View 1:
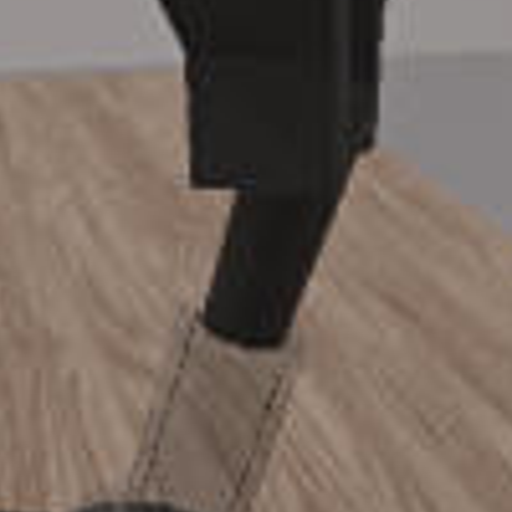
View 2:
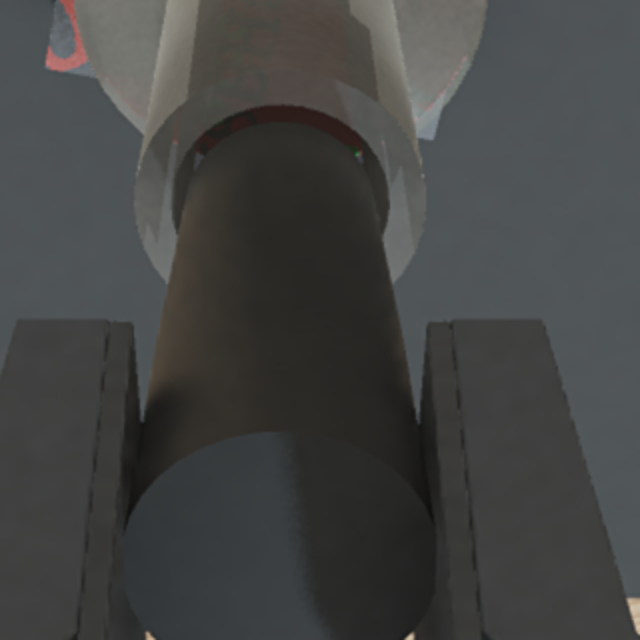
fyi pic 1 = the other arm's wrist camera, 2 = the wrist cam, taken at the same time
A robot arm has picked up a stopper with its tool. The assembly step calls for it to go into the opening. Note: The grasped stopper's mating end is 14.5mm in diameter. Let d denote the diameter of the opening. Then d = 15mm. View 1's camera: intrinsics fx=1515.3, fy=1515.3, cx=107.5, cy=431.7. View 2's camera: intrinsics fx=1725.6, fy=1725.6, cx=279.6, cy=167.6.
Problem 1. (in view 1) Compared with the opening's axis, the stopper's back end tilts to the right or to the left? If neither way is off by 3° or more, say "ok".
ok

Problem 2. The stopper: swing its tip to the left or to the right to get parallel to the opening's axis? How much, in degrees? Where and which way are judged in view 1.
0°

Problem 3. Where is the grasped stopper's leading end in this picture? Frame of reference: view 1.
[243, 328]

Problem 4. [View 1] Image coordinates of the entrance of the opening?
[243, 329]

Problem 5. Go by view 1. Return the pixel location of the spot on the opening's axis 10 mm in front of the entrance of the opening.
[263, 270]

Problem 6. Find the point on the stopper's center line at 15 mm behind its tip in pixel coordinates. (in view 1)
[273, 238]

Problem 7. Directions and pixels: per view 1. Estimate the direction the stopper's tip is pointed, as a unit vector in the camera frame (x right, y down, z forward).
[-0.24, 0.82, 0.52]

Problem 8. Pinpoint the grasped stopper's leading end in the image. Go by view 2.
[280, 208]

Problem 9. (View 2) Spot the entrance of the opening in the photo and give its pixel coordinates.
[280, 205]

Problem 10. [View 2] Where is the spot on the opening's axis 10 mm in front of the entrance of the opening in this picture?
[280, 275]

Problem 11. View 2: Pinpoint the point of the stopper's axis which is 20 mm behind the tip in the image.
[280, 361]

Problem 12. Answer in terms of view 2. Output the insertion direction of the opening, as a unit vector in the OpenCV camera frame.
[0.00, -0.42, 0.91]

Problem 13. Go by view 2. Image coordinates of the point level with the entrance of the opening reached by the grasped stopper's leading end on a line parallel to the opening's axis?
[280, 207]

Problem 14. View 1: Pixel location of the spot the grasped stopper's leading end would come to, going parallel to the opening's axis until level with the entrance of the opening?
[242, 329]
